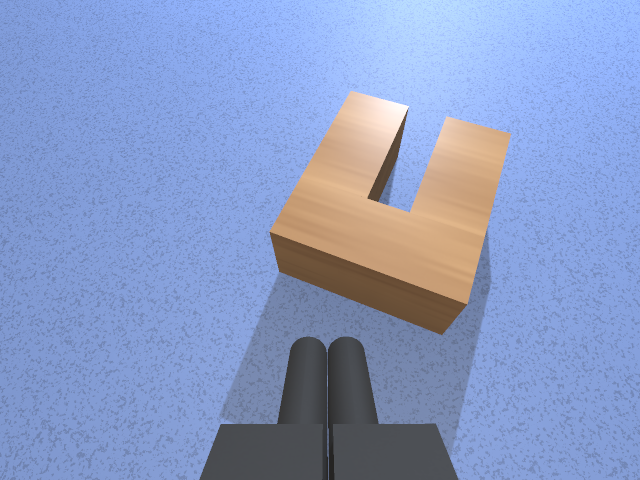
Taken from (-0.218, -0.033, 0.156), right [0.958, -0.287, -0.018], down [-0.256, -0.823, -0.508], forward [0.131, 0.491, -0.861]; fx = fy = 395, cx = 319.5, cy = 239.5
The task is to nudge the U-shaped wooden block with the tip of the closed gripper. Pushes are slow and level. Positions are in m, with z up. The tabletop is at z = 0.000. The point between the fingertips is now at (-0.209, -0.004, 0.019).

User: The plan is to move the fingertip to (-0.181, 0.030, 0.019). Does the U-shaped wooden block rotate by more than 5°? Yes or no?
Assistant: No

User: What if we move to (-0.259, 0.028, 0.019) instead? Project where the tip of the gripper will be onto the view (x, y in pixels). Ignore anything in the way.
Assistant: (167, 323)
